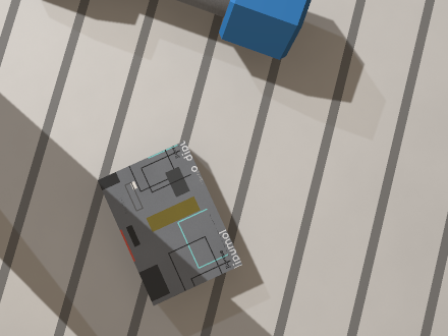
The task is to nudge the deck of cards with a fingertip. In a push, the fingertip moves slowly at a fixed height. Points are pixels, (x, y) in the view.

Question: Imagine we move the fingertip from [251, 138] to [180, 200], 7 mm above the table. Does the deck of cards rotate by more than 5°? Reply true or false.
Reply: true
